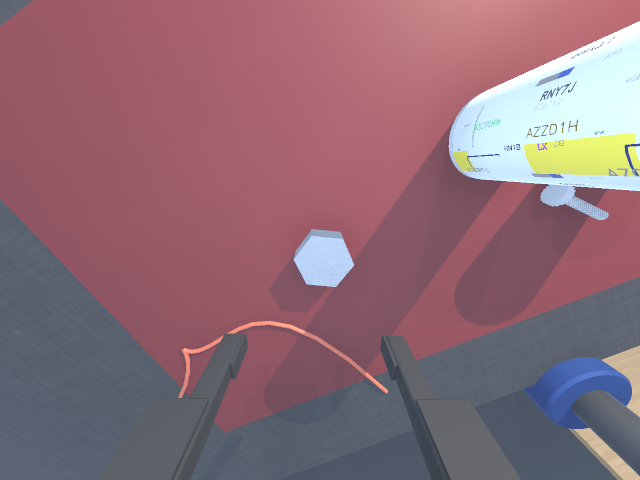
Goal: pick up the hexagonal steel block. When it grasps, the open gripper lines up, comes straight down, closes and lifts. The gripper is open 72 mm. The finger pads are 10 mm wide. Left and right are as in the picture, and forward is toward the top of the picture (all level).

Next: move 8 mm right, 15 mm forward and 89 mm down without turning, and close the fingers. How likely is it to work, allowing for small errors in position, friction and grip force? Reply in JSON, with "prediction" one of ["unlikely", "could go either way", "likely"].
{"prediction": "likely"}

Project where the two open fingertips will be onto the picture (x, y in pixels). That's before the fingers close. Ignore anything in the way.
(284, 252) and (363, 253)

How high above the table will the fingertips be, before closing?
7 mm
